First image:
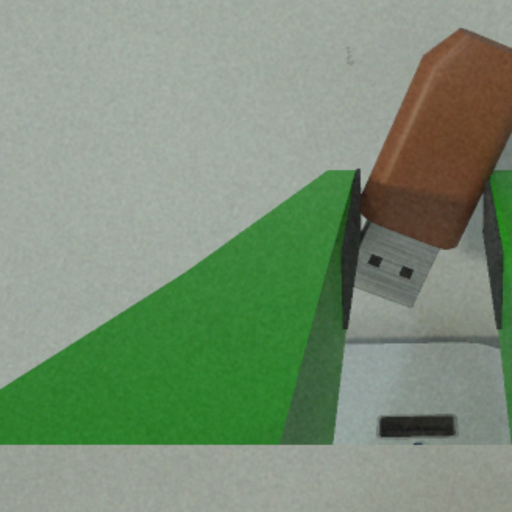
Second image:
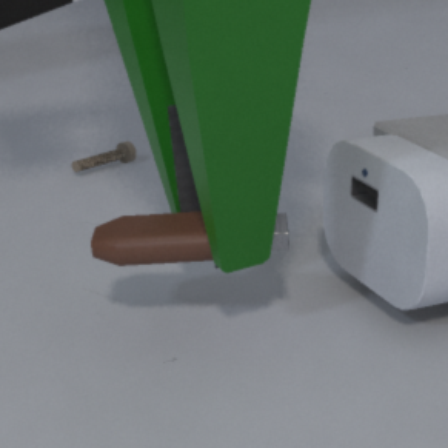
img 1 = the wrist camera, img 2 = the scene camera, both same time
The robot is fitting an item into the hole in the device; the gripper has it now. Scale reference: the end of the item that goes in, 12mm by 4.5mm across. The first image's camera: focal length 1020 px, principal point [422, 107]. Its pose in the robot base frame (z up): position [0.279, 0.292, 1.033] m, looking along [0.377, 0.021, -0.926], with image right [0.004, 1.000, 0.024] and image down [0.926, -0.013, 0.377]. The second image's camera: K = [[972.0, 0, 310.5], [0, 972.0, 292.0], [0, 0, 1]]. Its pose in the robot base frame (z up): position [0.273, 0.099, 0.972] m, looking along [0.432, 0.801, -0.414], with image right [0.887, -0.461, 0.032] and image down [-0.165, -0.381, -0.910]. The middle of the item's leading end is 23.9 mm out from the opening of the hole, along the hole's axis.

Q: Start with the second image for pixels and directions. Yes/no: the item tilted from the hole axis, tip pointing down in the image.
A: yes
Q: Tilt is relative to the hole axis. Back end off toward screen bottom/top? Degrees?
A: Toward screen top, 5°
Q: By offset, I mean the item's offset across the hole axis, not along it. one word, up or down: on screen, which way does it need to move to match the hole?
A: up
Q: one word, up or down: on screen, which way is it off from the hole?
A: down
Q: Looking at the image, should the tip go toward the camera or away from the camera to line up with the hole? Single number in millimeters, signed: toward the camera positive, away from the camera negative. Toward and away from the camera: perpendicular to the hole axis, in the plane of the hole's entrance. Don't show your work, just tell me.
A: -4.2
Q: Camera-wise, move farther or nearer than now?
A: Farther
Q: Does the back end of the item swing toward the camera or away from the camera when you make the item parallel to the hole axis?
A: toward
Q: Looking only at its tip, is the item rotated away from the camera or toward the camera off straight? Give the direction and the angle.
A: Toward the camera, 23°
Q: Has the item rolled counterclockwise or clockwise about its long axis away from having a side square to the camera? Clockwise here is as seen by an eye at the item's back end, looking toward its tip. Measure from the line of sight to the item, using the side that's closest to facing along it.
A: clockwise
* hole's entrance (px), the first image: [417, 426]
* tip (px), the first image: [377, 289]
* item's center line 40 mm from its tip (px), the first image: [479, 69]
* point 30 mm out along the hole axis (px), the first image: [416, 270]
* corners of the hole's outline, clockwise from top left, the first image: [379, 417], [454, 415], [455, 436], [379, 437]
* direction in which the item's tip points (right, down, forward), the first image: [-0.39, 0.88, 0.27]
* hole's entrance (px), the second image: [364, 193]
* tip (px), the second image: [287, 231]
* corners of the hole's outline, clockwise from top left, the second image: [352, 176], [378, 191], [376, 211], [351, 195]
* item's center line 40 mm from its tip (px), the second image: [114, 241]
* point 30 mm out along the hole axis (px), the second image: [253, 209]
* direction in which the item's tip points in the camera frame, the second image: [1.00, -0.06, 0.05]
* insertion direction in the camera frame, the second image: [0.89, -0.16, 0.43]
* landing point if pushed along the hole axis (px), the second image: [376, 217]
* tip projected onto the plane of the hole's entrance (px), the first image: [380, 410]
